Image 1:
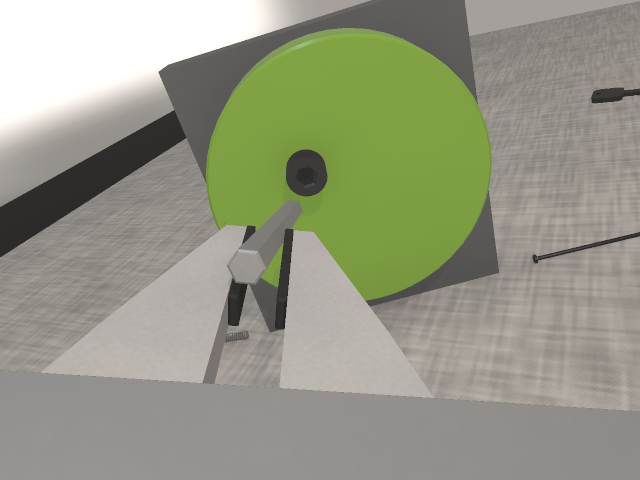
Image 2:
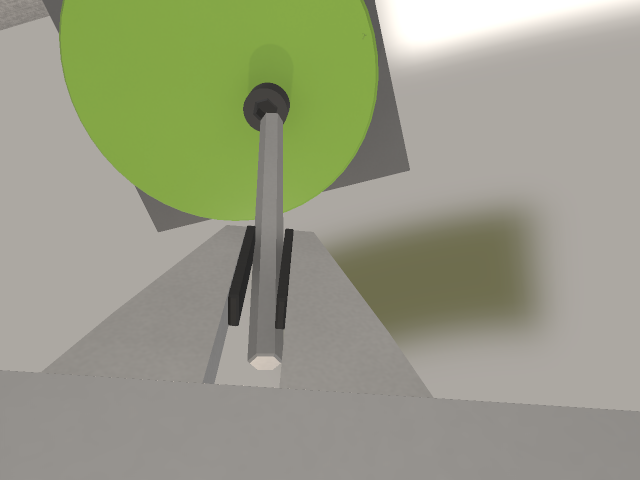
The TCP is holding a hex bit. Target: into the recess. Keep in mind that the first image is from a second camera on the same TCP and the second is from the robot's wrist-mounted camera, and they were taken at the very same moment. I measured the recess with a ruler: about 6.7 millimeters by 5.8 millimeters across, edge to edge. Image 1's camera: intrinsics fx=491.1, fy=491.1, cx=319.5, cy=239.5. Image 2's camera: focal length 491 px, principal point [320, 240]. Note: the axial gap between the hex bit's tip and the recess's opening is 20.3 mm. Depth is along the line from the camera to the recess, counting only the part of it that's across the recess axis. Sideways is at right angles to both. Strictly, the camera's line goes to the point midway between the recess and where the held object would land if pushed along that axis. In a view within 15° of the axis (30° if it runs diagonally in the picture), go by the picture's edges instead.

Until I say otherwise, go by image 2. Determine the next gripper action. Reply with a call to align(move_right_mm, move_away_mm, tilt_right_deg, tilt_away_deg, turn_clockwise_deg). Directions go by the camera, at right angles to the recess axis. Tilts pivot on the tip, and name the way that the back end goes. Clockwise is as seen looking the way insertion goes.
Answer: align(-3.0, 4.6, -13, -13, -21)
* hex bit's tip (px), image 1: [292, 209]
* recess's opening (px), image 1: [306, 177]
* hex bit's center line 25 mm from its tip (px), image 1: [283, 221]
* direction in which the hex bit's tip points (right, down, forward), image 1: [0.04, -0.18, 0.98]
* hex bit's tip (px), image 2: [271, 120]
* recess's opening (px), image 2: [265, 110]
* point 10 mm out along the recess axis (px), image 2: [260, 119]
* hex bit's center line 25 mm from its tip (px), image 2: [270, 178]
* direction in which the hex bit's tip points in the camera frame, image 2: [-0.05, -0.73, 0.68]
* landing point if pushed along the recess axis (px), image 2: [280, 103]
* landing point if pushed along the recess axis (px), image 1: [292, 184]
